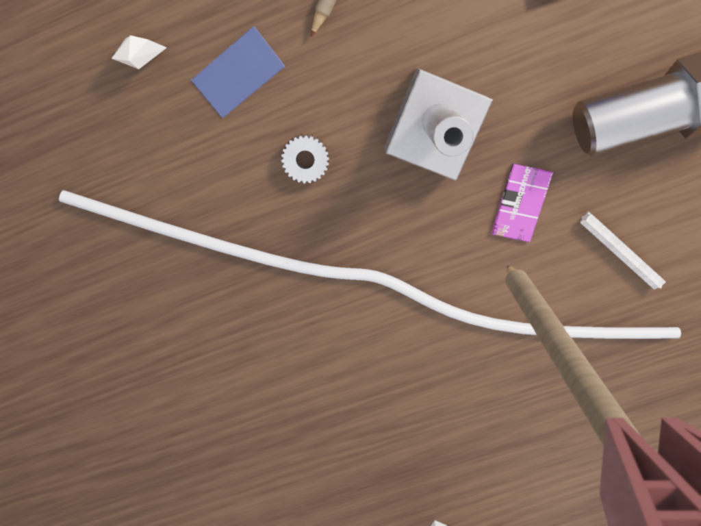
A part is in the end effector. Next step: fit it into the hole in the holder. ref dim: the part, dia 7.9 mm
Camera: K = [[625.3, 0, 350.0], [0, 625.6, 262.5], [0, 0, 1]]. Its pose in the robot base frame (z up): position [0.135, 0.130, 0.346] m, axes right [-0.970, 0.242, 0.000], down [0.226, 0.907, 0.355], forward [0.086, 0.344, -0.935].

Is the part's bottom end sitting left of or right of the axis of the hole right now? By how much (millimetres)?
Right, 13.5 mm

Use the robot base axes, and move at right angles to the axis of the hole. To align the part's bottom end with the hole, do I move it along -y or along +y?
-y

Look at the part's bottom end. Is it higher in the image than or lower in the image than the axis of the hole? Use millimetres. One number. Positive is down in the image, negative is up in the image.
38.5

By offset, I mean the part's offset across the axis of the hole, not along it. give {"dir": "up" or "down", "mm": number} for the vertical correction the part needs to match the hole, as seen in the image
{"dir": "up", "mm": 38.5}

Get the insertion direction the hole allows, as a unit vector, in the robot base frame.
[0.00, 0.00, -1.00]

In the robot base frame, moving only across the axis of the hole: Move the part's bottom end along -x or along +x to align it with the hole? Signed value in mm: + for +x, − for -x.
3.8

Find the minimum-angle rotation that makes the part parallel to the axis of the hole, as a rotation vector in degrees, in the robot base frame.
[0, 0, 0]

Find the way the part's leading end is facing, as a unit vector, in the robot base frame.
[0.00, 0.00, -1.00]
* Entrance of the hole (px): (453, 136)
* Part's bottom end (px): (507, 266)
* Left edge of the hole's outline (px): (443, 136)
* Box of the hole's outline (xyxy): [443, 126, 463, 146]
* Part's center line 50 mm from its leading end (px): (547, 326)
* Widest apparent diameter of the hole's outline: 20 px
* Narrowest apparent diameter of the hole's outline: 19 px
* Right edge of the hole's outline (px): (463, 136)
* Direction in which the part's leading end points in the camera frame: [0.00, -0.35, 0.93]
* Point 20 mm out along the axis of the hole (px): (460, 144)

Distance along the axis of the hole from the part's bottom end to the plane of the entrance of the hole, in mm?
Unclear from nearly end-on: about 55 to 84 mm. A side view would settle it.
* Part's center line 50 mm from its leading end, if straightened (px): (547, 326)
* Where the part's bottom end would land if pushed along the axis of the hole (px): (477, 220)
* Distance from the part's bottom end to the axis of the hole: 40.8 mm
